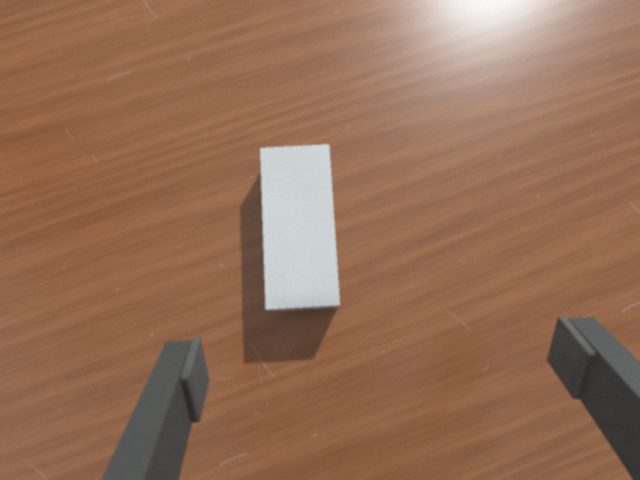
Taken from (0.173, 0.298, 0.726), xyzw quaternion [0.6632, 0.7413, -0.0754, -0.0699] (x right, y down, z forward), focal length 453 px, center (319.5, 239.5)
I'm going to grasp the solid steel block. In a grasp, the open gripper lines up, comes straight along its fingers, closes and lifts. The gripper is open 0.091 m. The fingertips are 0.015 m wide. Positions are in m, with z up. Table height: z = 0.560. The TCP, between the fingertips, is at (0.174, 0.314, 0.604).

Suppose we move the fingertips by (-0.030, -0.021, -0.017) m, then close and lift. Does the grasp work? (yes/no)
no

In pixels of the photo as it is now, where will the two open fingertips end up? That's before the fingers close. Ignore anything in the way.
(168, 249) and (457, 233)

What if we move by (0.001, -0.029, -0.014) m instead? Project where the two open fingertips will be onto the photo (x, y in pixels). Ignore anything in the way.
(119, 348) and (428, 330)

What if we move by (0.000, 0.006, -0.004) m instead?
(232, 362) and (567, 342)

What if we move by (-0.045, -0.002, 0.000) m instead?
(223, 193) and (543, 176)

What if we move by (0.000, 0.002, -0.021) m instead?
(227, 355) and (522, 338)

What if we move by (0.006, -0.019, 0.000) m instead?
(130, 374) and (479, 353)
